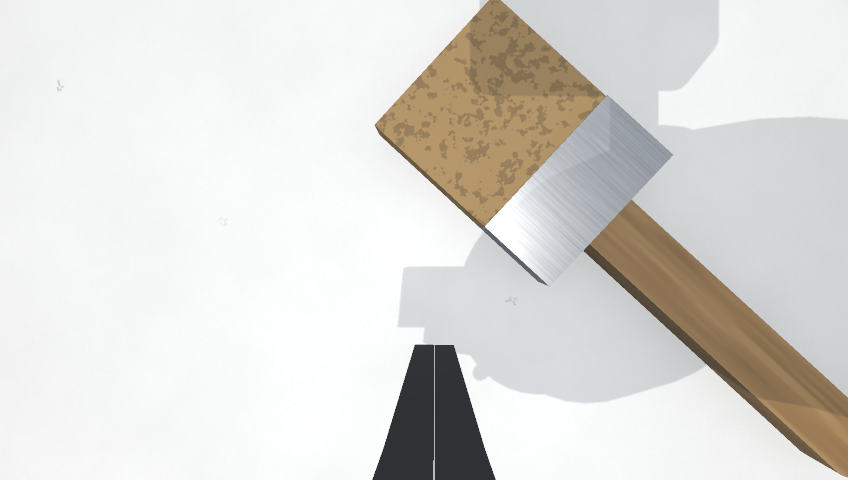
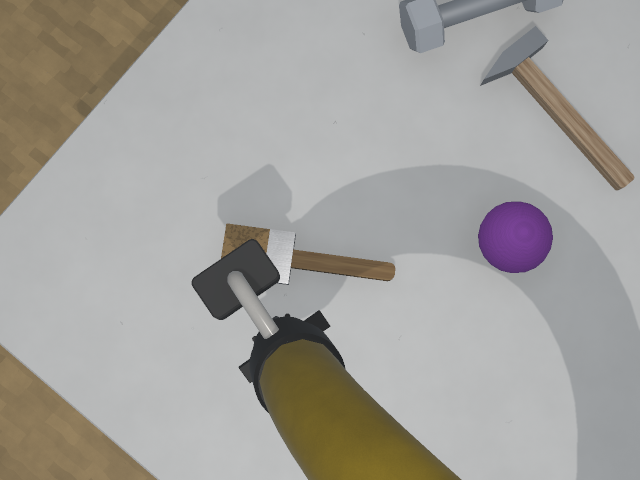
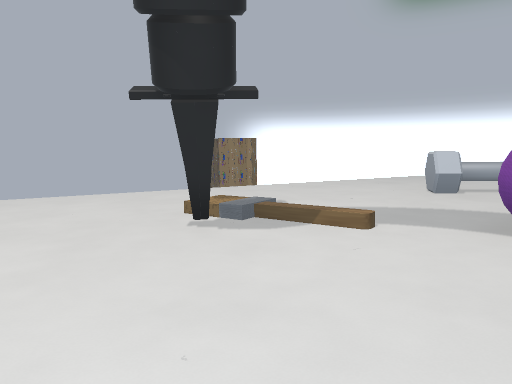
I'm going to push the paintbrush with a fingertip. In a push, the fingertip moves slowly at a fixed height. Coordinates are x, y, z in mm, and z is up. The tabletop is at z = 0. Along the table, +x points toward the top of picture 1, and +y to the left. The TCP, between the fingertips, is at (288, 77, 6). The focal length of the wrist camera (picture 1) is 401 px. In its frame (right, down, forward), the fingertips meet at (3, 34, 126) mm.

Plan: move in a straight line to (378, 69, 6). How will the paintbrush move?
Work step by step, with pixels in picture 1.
The push goes from (434, 349) to (458, 60).
In picture 1, it goes mostly up.
The center of mass is at (594, 215).
The push's line passes left of the center of mass.
Pushing up, left of the center of mass, turns it clockwise.
Answer: It slides, and turns clockwise by about 20° (seen from above).

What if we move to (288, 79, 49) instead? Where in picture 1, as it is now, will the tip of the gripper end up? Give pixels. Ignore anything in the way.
(422, 405)
